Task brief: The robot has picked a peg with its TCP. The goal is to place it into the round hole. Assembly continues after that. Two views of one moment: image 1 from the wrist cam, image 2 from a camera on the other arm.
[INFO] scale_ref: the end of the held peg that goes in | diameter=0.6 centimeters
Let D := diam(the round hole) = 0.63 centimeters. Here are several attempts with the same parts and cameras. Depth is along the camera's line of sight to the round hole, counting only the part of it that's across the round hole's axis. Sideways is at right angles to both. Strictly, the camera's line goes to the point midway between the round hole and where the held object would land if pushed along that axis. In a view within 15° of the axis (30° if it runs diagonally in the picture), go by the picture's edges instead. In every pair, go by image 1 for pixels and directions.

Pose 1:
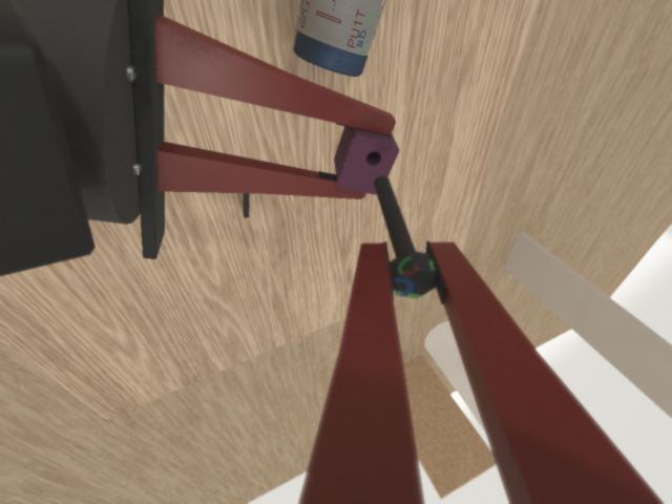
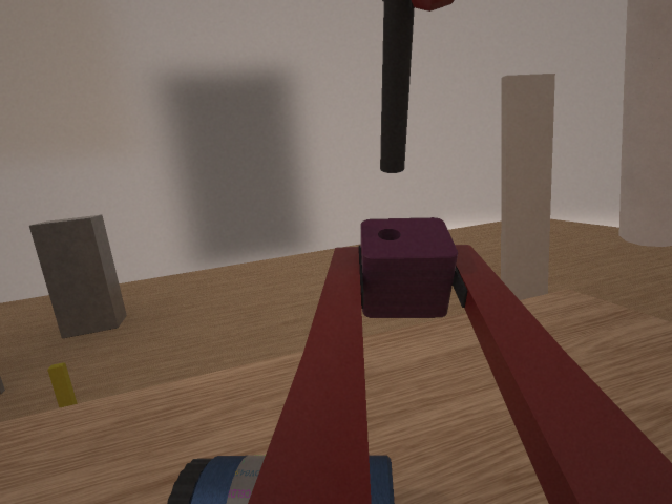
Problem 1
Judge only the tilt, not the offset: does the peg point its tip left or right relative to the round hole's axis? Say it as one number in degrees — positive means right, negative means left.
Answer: 0
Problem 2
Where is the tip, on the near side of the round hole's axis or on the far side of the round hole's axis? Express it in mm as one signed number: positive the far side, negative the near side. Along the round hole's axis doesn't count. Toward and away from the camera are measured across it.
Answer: -0.1
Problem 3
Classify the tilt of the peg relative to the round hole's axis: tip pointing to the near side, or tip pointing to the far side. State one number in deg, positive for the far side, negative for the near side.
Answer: 0
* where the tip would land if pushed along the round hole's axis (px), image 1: [373, 158]

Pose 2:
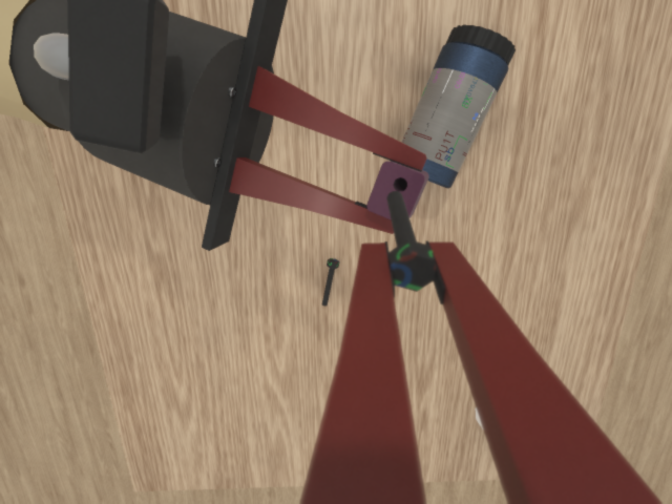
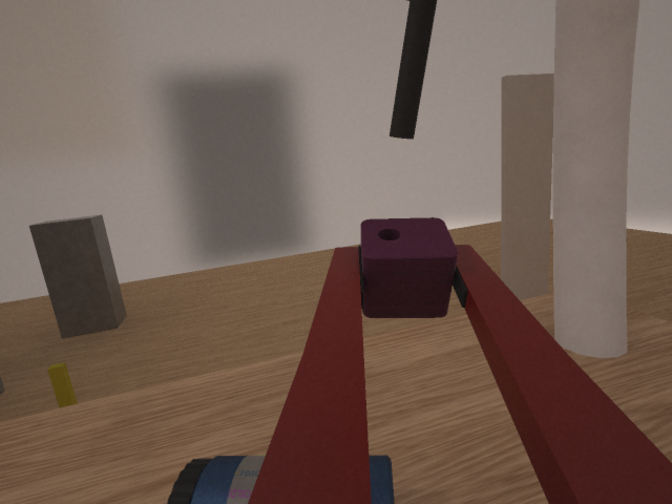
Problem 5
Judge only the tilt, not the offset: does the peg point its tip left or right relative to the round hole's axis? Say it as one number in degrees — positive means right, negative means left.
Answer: -16
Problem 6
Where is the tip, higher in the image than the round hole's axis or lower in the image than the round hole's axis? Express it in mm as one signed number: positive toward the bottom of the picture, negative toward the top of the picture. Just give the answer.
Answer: 3.1
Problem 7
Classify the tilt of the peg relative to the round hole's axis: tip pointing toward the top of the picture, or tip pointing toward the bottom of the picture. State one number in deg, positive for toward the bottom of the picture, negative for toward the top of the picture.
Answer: -15
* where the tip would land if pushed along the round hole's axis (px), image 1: [404, 191]

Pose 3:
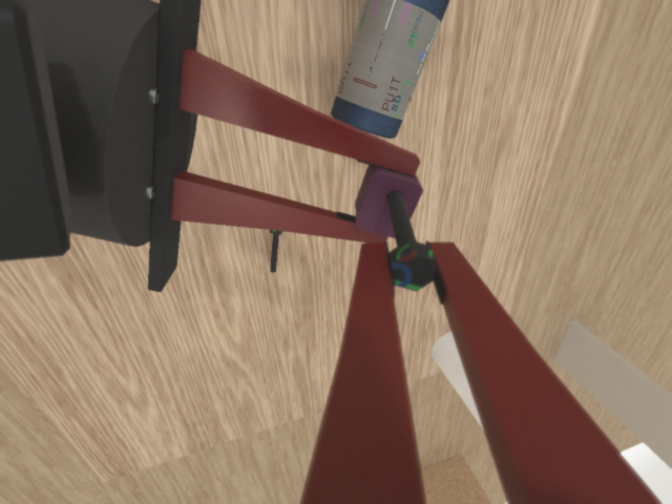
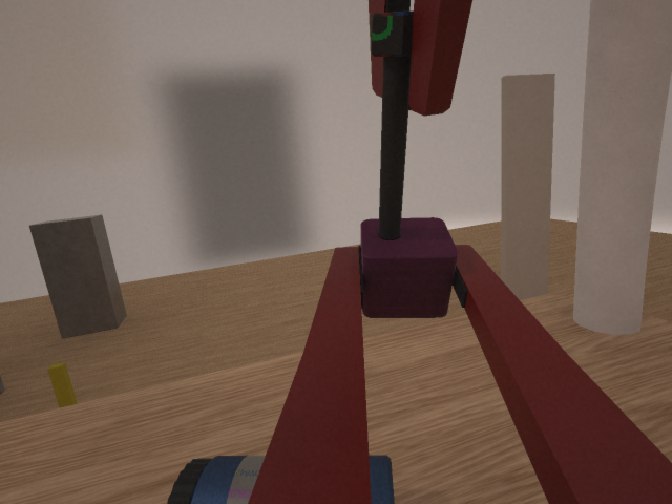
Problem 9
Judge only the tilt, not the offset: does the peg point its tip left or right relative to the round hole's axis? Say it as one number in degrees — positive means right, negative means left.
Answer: 0
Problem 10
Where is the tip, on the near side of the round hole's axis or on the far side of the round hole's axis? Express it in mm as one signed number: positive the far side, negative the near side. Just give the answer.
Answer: 0.0
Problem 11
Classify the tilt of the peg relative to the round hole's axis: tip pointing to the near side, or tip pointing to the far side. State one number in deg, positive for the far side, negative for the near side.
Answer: 0
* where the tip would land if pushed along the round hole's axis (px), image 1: [394, 198]

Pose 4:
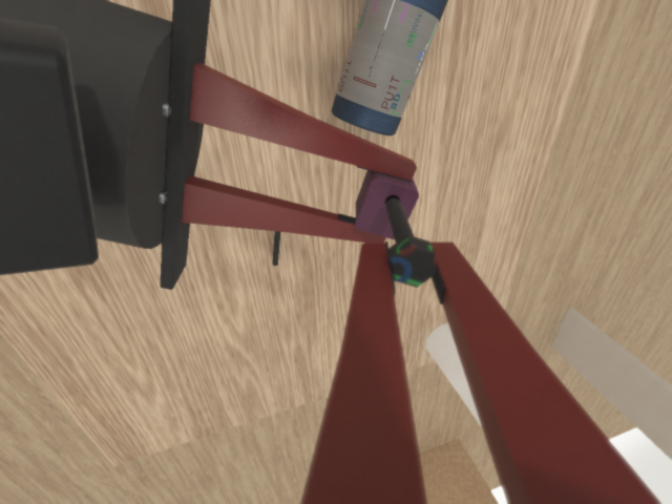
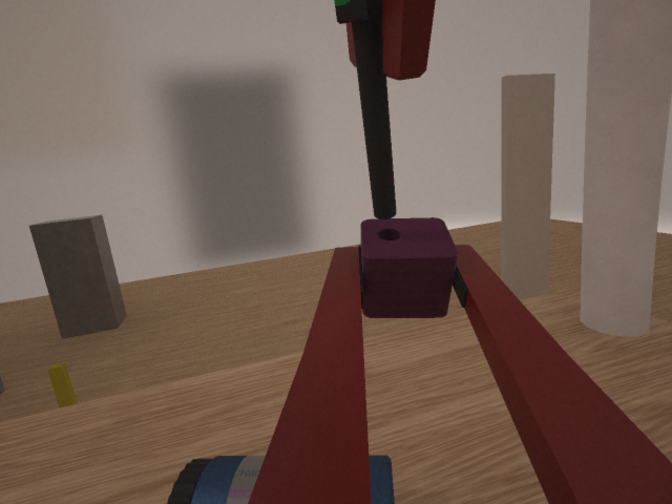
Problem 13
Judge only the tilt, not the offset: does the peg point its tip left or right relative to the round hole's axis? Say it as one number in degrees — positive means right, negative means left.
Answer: -2
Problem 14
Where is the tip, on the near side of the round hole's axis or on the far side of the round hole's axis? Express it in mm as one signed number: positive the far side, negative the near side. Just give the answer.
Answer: -1.8
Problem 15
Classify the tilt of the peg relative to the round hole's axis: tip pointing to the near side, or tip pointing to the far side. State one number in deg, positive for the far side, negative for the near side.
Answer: 7
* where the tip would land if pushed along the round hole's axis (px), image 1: [391, 198]
